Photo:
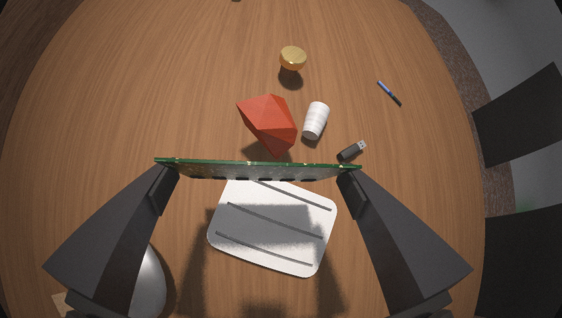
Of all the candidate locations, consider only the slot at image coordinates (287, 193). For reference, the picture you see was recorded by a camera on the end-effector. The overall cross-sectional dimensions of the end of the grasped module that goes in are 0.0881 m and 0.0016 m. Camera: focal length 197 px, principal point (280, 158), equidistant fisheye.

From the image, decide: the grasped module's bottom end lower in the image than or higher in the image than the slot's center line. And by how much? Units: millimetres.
higher, 5.7 mm
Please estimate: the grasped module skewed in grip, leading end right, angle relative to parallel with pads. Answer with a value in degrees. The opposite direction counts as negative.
-4
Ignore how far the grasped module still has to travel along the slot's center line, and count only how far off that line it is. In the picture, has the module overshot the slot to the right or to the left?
It has overshot to the left.
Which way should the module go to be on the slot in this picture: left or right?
right
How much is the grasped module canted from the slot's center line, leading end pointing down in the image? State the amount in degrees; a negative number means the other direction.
-4
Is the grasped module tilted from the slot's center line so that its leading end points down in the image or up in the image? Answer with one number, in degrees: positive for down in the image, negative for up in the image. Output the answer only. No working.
-4
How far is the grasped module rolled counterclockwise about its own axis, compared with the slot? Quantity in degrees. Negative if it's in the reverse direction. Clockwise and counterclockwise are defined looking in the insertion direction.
21
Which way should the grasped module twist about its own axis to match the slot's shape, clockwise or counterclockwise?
clockwise
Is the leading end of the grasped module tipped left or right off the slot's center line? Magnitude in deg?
0°
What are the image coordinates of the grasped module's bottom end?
(254, 179)
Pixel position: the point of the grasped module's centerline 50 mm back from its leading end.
(260, 168)
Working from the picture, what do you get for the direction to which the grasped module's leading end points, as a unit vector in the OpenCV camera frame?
[-0.19, 0.20, 0.96]
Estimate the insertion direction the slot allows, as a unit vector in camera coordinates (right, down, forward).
[-0.19, 0.27, 0.94]
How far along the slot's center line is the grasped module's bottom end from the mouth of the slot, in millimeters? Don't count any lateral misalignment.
Unclear from nearly end-on: probably 22 to 40 mm. A look from the side would settle it.
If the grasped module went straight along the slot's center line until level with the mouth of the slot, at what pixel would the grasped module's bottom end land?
(251, 186)
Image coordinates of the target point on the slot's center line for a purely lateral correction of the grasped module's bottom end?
(297, 189)
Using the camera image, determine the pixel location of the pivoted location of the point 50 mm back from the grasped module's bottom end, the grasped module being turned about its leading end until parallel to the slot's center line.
(261, 160)
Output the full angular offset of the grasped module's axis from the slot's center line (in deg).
4°
